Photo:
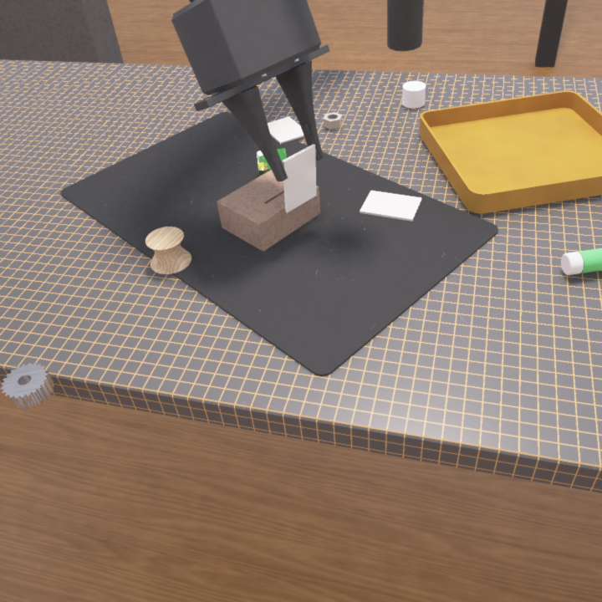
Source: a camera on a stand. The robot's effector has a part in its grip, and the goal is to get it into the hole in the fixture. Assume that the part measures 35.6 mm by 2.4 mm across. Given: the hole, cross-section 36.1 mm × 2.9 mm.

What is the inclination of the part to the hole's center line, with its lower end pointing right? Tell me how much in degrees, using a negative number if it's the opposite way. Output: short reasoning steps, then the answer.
Lower end at (301, 203)
30 mm back along its center line: (299, 173)
If it were straight, that would be at (298, 173)
The difference has a component of 1.4 px right
At about 1.19 px/mm, that's 1.4 / 1.19 = 1.2 mm
Its rear end leans asin(1.2 / 30) = 2° that way, so its lower end points left
Answer: -2

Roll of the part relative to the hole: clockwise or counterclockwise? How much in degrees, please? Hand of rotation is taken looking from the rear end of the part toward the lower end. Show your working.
Across its lower end, its midline runs from (286, 212) to (315, 195)
Matched to the hole, that would run from (286, 212) to (315, 194)
So it's rolled about 1° clockwise
Answer: Clockwise, 1°

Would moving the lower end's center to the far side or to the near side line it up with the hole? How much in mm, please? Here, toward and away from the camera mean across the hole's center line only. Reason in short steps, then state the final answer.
Lower end at (301, 203), hole at (279, 194)
Gap along the axis ≈ 3.0 mm
Pushed straight in, it lands at (301, 206)
Its miss has a component of 14.2 px to the near side
Scale that way ≈ 0.62 px/mm
Offset = 14.2 / 0.62 = 22.9 mm
Answer: Far side, 22.9 mm

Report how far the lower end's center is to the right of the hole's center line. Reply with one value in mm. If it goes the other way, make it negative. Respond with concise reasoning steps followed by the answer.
Lower end at (301, 203), hole at (279, 194)
Gap along the axis ≈ 3.0 mm
Pushed straight in, it lands at (301, 206)
Its miss has a component of 20.6 px right
Scale that way ≈ 1.12 px/mm
Offset = 20.6 / 1.12 = 18.4 mm
Answer: 18.4
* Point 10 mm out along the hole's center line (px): (278, 184)
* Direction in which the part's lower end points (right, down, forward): [0.04, 0.73, 0.69]
